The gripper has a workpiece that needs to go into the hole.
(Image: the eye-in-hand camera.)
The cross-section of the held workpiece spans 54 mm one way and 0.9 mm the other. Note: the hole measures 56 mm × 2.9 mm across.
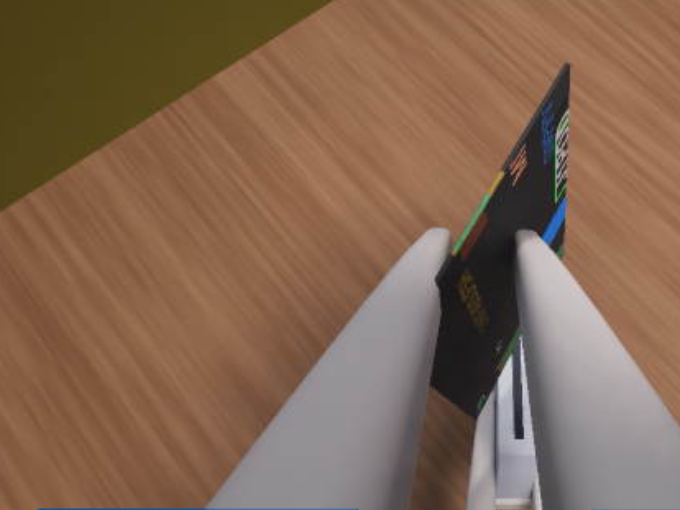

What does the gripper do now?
Swing the workpiece's rear end 5° right and 20° farther from the camera, pivoting on its leading end. Turn it 30° counterclockwise, as seen from its rear end. Move the workpiece 1 mm left and 4 mm farther from the camera. Then slide it straight in.

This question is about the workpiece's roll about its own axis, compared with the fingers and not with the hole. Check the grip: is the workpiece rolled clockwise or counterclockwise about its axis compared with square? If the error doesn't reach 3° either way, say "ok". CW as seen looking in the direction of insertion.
Clockwise

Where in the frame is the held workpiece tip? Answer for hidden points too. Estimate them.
[521, 332]

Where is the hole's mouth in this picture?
[516, 351]

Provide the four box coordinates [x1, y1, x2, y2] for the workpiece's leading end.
[476, 257, 561, 416]

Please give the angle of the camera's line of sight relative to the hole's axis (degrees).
31°

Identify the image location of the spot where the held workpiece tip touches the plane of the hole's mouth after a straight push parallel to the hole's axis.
[517, 362]
